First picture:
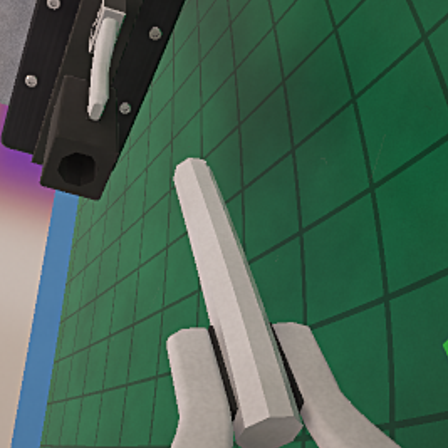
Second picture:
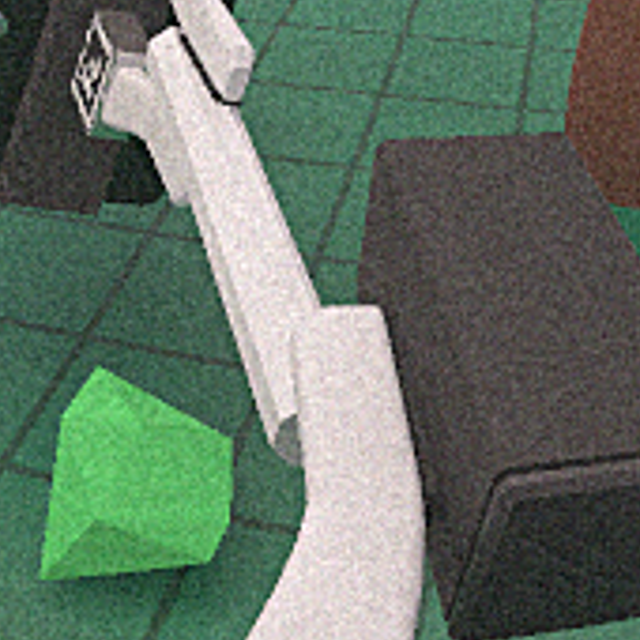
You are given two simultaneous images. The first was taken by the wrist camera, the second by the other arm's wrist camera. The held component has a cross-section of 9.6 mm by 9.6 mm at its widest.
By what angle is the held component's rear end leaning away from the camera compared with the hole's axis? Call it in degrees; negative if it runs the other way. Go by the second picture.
-2
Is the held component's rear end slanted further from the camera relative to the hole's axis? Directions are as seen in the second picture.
No
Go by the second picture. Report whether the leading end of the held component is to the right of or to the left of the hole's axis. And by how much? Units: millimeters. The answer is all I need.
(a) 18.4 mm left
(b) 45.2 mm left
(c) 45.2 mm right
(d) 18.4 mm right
a
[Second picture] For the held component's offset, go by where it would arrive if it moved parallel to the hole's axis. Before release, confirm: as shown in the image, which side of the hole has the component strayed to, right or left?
Left
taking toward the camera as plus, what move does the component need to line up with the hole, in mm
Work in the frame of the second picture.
+23.9 mm
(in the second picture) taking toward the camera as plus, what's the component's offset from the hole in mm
-23.9 mm
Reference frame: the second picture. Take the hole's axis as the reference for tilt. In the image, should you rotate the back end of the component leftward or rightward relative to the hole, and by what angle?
Rightward, 6°
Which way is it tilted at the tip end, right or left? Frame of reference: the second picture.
right
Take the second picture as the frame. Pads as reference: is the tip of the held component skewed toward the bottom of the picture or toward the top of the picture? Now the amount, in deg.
Down, 1°
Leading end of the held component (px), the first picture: [192, 174]
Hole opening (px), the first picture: [78, 169]
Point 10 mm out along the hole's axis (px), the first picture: [76, 192]
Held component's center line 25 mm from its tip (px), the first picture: [210, 229]
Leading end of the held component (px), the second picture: [320, 433]
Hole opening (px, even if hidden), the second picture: [459, 215]
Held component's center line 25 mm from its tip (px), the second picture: [262, 278]
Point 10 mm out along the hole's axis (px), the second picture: [431, 151]
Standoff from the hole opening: 1.5 mm
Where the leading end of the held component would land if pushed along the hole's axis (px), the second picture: [322, 444]
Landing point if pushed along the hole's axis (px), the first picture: [191, 171]
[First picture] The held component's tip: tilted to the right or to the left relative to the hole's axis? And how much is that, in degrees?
Left, 3°
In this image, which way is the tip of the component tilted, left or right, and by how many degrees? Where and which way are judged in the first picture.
Left, 3 degrees
